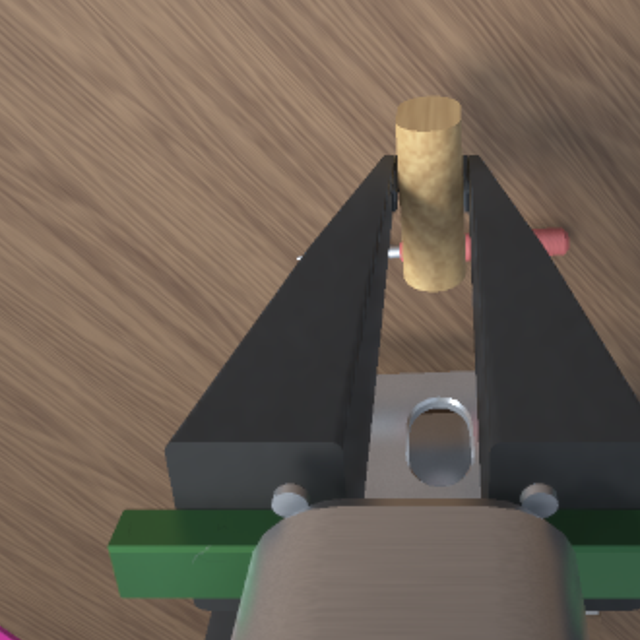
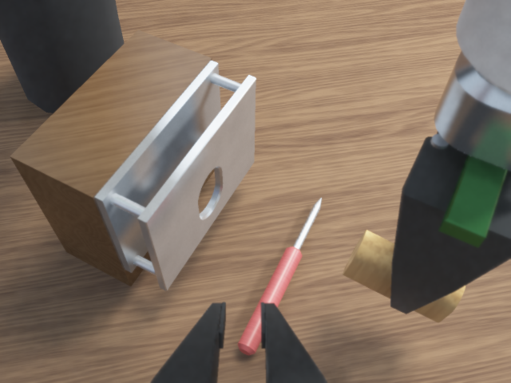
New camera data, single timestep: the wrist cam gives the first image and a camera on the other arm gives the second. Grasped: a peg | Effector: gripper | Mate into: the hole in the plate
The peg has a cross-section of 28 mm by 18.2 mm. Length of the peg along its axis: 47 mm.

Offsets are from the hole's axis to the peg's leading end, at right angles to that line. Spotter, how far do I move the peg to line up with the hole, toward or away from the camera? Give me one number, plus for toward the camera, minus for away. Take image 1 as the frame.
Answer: -3.5 mm
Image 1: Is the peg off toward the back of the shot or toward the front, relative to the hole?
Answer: Toward the front
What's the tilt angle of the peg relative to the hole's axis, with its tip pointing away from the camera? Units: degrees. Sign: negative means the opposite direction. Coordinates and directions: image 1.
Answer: -7
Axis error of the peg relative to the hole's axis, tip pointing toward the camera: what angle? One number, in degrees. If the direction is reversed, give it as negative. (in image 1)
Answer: +7
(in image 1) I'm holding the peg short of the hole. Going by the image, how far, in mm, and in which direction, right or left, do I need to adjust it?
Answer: 1.2 mm, right
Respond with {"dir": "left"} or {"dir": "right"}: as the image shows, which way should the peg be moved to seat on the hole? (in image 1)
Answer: {"dir": "right"}
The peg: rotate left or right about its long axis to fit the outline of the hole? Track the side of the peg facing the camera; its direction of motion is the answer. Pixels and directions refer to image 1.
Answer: right
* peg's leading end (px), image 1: (435, 262)
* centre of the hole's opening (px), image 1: (439, 438)
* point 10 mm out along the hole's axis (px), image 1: (439, 417)
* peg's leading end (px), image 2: (354, 252)
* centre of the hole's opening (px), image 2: (211, 193)
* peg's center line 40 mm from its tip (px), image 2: (435, 292)
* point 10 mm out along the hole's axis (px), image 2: (228, 201)
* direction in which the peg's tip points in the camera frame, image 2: [-0.89, -0.44, 0.14]
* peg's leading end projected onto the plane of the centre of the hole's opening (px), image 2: (211, 187)
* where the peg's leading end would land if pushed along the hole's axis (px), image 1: (436, 448)
